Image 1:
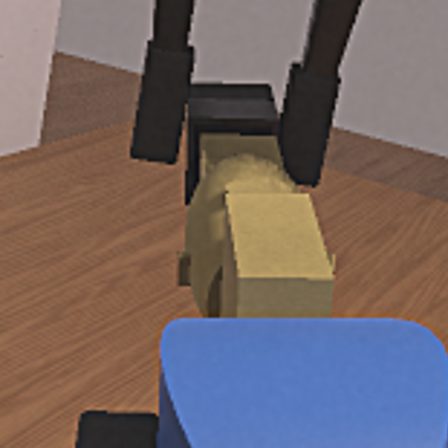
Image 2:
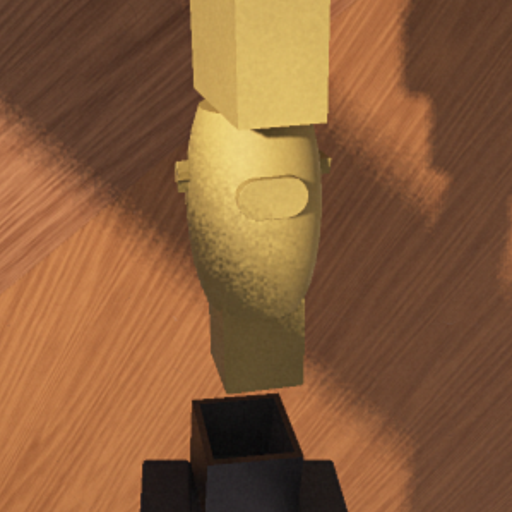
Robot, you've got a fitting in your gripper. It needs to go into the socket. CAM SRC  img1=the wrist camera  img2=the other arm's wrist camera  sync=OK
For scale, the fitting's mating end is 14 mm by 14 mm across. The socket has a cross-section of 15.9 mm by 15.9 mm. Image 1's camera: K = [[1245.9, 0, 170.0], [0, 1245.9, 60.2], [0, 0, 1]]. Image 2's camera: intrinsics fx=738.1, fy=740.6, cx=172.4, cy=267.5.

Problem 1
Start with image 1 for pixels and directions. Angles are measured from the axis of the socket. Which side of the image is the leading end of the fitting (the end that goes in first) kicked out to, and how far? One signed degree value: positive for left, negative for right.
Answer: 2°

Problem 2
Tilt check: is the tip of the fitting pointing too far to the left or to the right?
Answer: left

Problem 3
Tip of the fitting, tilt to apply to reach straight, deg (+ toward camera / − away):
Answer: -9°

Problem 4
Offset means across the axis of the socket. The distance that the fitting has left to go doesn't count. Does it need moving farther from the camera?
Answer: Yes.

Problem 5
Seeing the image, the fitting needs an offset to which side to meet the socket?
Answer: The left

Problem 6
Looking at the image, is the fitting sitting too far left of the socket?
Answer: No
